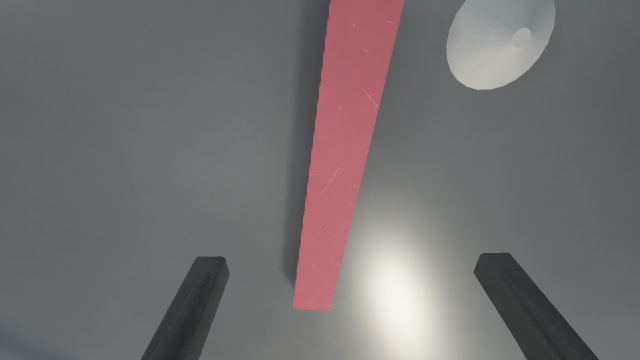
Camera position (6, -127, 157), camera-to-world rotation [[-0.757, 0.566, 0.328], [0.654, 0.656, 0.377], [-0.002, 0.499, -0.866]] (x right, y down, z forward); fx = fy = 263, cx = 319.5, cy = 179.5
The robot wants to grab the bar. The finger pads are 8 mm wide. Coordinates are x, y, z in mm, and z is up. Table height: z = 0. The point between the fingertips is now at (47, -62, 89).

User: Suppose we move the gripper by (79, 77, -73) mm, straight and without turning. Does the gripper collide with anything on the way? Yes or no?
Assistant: No
